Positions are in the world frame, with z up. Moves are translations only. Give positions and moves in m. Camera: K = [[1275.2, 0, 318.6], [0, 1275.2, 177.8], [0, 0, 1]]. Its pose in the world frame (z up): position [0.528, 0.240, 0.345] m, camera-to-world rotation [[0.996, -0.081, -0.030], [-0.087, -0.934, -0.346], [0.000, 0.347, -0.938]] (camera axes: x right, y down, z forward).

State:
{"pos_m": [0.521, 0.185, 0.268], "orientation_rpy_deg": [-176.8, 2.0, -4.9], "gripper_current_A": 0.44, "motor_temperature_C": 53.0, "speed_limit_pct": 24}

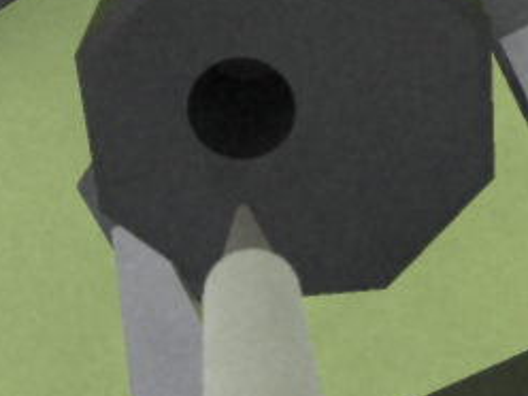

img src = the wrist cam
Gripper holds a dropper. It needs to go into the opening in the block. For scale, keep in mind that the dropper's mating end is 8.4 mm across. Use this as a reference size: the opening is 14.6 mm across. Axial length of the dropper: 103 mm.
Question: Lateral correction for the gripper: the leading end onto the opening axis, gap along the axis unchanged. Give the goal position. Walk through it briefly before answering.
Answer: Now at [0.521, 0.185, 0.268]
Move by [0.001, 0.014, 0.001]
x: 0.521 + 0.001 = 0.522
y: 0.185 + 0.014 = 0.199
z: 0.268 + 0.001 = 0.269
Answer: [0.522, 0.199, 0.269]
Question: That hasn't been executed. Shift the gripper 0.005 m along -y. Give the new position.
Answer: [0.521, 0.180, 0.268]
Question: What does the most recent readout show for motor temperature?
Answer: 53.0 C
